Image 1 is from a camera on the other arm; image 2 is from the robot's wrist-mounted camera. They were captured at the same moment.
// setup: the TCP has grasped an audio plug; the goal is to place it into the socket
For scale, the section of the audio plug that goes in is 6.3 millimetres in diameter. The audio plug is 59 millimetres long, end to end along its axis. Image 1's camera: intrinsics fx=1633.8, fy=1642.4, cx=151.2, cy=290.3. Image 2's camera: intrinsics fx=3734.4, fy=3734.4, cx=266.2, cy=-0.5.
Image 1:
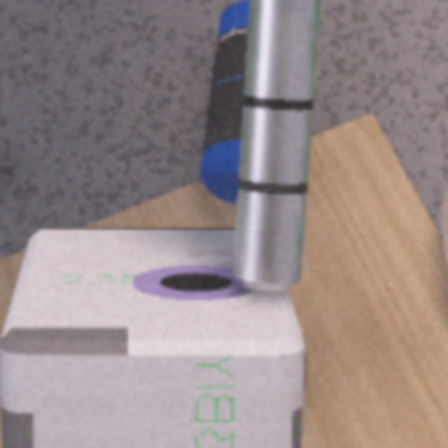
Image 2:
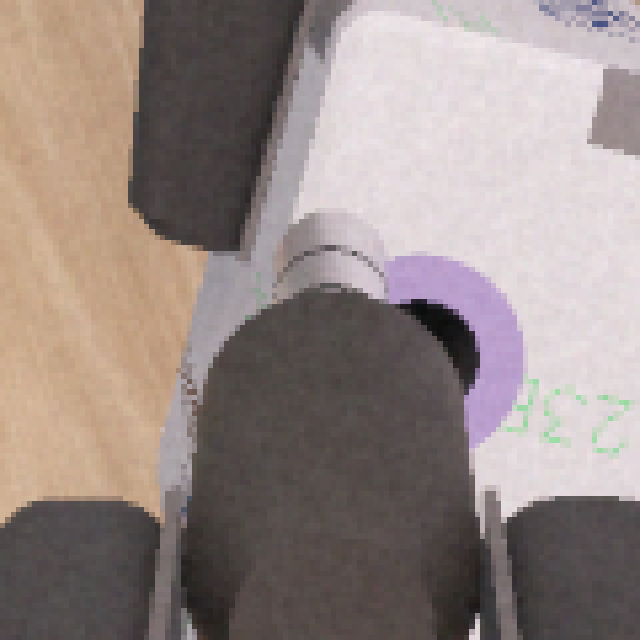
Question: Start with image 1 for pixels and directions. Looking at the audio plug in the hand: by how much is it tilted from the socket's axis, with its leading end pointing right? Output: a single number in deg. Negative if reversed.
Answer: -3
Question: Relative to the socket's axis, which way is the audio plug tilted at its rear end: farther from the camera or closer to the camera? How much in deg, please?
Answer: farther, 5°
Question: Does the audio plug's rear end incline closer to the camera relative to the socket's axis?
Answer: no
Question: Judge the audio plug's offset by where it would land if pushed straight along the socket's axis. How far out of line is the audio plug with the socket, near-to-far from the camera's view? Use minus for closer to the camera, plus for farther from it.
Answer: -4.2 mm
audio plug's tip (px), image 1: (266, 286)
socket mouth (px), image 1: (195, 282)
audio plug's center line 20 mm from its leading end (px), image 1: (280, 68)
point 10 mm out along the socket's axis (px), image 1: (196, 179)
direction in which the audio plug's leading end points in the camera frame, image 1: [-0.05, 0.98, 0.19]
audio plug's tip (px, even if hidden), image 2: (331, 260)
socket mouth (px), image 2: (418, 359)
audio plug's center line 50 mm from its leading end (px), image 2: (332, 559)
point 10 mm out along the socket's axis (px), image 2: (436, 399)
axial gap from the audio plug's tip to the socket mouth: 0.9 mm
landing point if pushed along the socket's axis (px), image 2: (330, 257)
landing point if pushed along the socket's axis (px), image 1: (266, 296)
